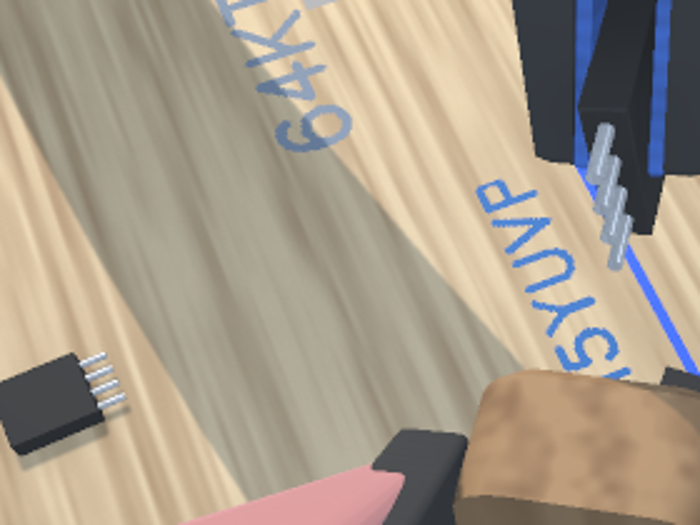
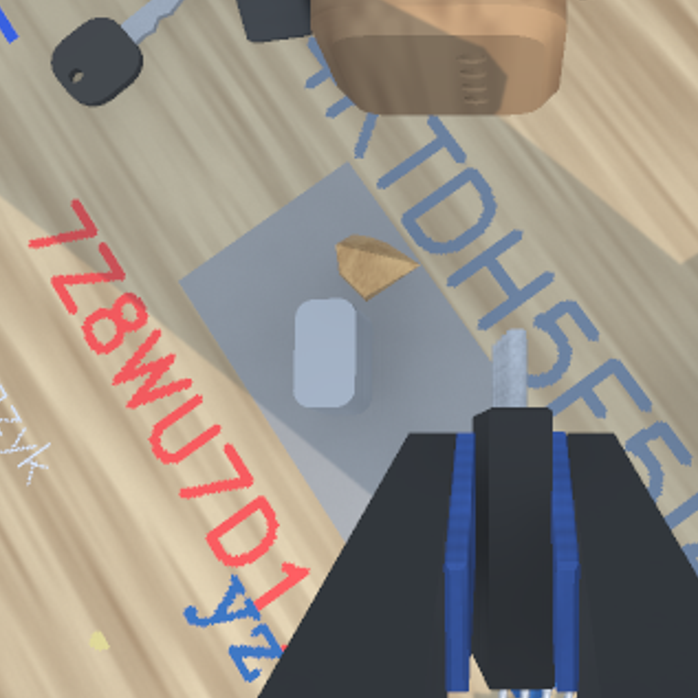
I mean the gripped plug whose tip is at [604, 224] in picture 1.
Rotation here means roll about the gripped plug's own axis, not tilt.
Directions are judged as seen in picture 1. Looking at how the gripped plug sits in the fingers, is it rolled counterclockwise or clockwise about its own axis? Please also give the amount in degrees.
Counterclockwise, 6 degrees
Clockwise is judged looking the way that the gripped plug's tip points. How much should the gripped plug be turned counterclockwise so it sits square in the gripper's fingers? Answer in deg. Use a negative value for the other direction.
6
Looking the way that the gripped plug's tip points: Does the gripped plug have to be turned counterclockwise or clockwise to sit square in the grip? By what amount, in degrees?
Counterclockwise, 6 degrees
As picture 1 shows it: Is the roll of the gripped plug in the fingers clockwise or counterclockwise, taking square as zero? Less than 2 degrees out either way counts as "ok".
Counterclockwise
